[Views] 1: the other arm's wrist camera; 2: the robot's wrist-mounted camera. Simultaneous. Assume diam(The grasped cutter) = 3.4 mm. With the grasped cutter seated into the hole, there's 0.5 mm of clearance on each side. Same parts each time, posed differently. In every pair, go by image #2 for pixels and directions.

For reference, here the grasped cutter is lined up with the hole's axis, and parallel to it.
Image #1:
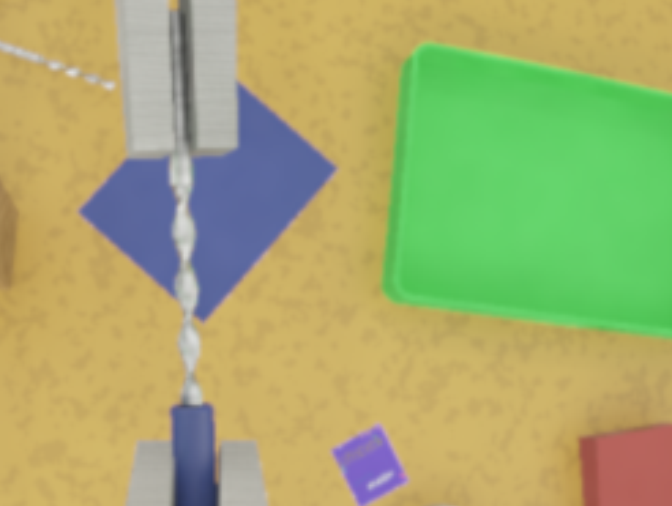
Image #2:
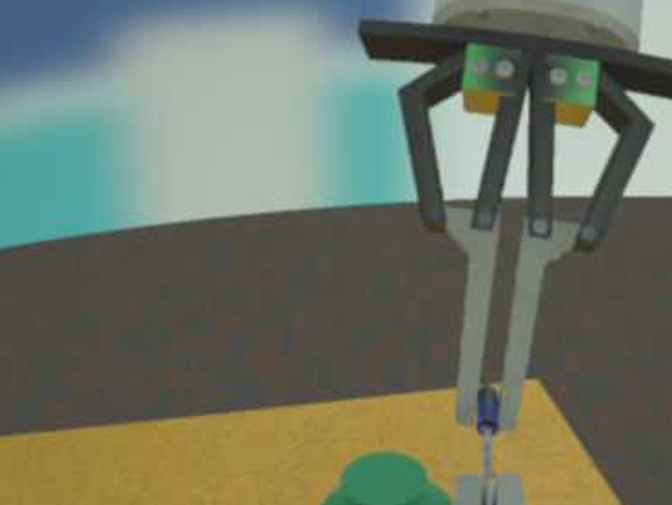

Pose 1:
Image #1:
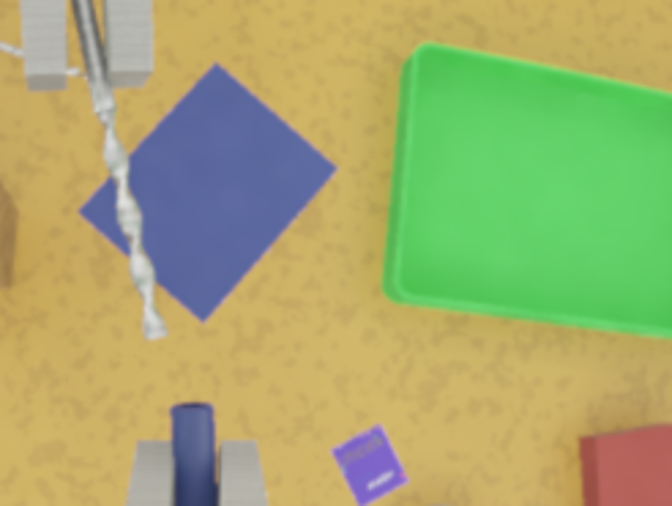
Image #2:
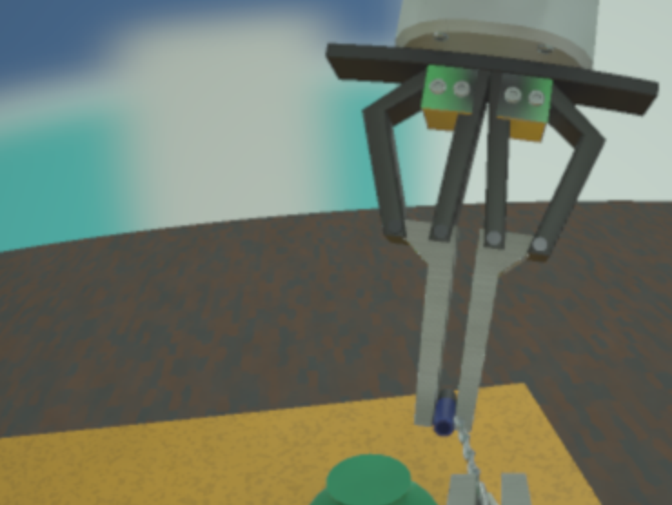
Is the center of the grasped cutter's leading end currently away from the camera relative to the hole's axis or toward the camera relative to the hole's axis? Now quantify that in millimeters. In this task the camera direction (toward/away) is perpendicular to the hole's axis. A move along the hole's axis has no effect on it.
Toward, 9.5 mm

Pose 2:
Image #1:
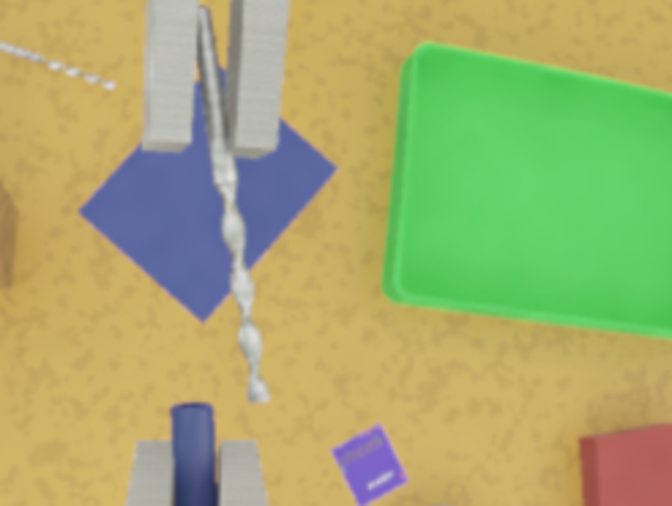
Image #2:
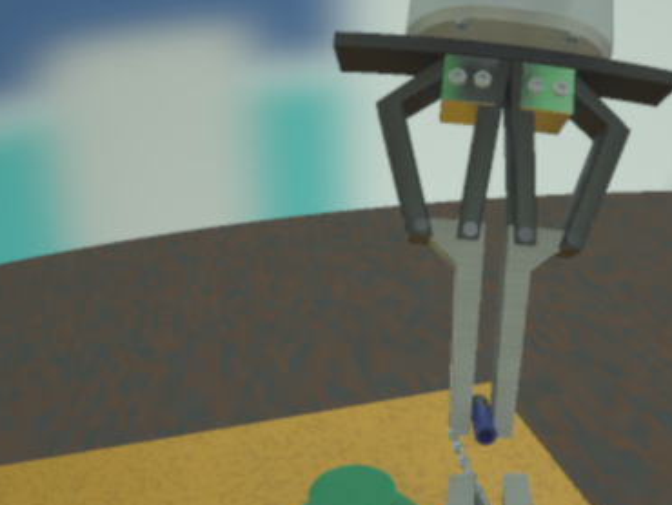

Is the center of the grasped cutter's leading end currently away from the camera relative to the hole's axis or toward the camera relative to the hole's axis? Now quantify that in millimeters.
Toward, 4.0 mm
